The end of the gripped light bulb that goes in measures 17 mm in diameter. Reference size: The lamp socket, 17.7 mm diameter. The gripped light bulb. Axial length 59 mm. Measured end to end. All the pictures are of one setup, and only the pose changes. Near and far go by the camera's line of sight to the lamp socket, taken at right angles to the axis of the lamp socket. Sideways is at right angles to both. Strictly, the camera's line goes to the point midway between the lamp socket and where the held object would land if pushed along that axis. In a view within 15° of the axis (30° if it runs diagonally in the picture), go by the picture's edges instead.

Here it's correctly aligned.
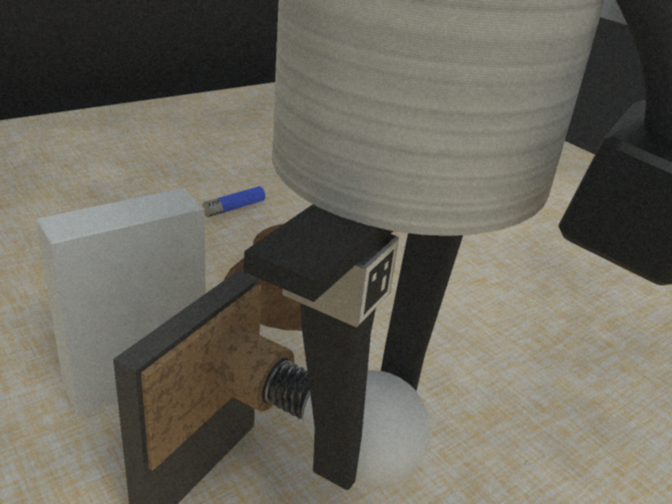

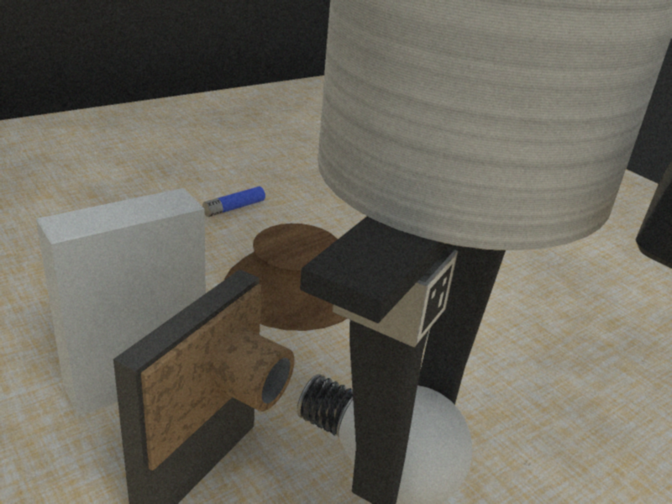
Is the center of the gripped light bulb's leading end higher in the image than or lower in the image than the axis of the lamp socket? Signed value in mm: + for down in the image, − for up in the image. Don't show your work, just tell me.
-0.6
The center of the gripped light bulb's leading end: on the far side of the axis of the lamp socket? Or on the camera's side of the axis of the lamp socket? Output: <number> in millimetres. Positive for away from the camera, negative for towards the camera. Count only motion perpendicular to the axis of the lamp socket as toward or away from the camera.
-3.9
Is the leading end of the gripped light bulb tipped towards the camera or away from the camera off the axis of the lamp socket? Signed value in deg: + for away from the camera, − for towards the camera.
0

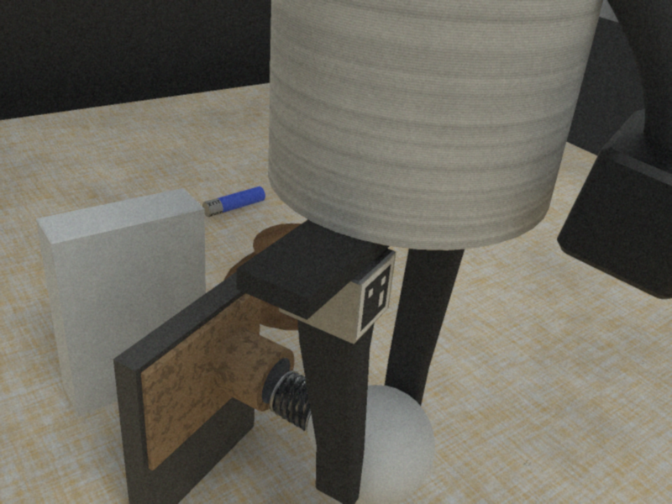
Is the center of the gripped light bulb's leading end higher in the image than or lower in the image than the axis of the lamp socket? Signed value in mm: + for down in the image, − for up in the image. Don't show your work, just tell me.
+2.2
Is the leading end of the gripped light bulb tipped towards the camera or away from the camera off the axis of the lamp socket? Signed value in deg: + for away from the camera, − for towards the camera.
+2

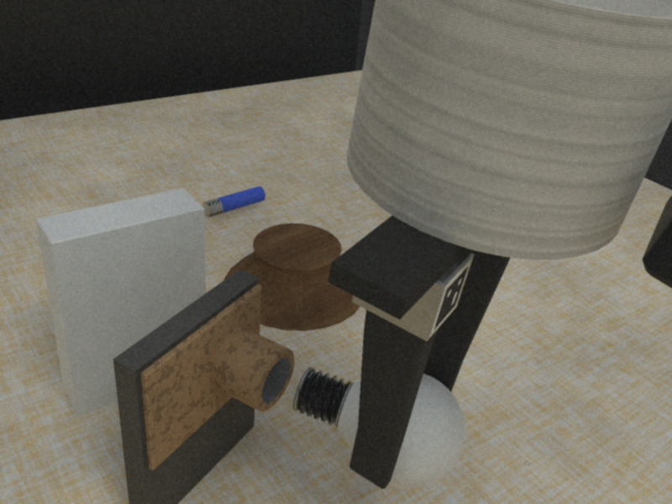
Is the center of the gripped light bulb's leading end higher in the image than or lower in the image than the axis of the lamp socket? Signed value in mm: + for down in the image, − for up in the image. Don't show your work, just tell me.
-1.6
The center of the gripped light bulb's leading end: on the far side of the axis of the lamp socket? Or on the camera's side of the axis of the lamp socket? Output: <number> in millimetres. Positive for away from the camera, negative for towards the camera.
-1.0
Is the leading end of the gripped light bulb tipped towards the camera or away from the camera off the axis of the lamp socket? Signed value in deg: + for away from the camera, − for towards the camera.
-11

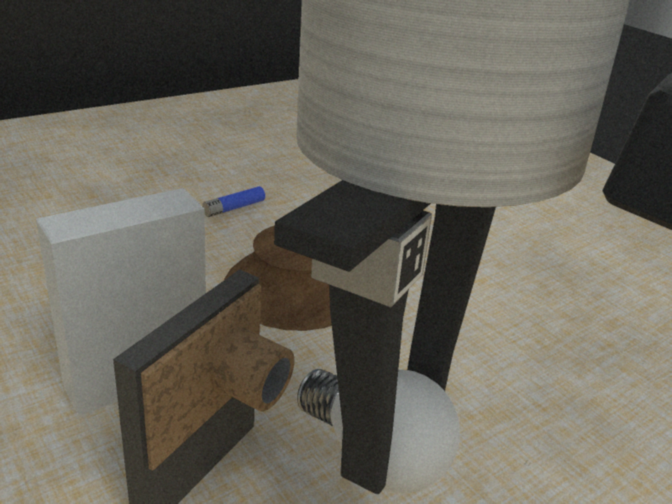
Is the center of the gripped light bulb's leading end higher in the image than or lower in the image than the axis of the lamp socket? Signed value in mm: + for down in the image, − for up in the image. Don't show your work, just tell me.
-2.7
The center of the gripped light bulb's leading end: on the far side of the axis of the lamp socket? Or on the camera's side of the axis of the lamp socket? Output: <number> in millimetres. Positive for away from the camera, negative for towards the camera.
+5.1
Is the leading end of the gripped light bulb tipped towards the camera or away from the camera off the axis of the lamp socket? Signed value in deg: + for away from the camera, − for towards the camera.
+18

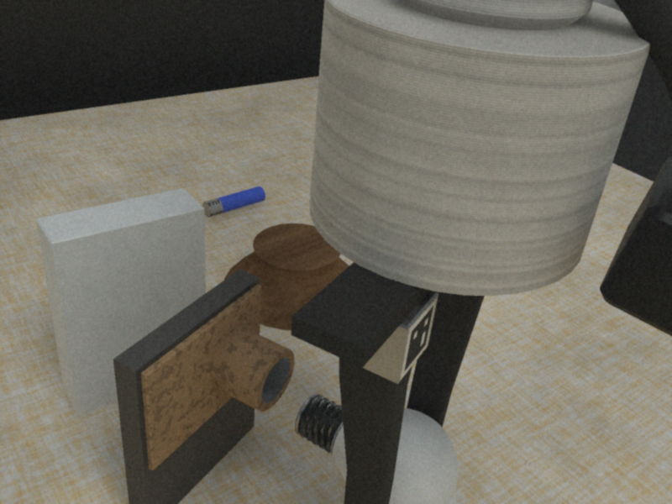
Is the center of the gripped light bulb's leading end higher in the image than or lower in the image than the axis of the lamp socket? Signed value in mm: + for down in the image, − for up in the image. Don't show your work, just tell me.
+5.3
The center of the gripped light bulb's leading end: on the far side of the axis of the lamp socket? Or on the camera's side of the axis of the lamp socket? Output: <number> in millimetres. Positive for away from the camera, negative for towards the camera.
+11.0
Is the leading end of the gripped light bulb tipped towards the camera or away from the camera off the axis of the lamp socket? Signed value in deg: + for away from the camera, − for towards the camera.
+2

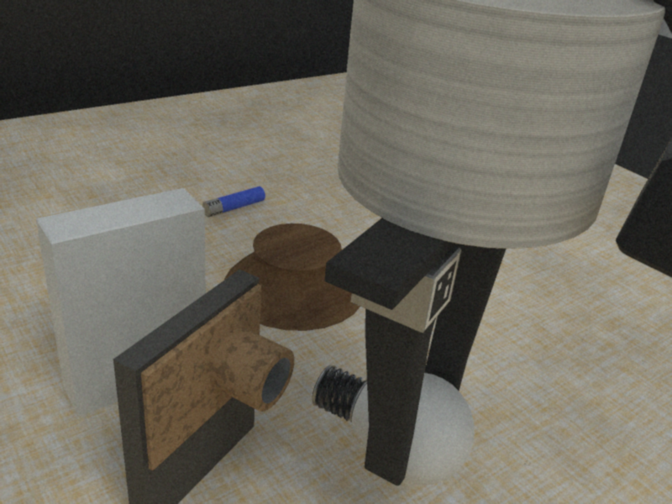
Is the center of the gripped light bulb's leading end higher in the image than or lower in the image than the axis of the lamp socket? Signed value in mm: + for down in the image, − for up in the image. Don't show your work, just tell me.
-6.0
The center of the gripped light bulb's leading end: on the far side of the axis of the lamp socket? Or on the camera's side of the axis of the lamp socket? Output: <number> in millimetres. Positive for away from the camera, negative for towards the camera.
+15.0
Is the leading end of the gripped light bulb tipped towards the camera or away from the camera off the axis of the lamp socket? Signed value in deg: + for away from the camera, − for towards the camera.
-1
